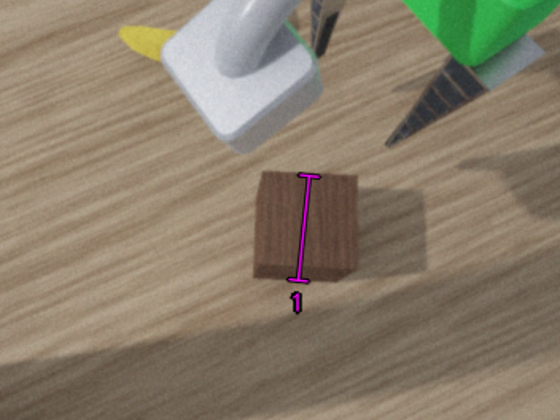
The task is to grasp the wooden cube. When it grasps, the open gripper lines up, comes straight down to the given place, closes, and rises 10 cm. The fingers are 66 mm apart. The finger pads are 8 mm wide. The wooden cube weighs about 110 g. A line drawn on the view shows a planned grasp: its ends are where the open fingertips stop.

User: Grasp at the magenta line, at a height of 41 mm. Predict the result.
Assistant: It's held firmly, and lifts cleanly.
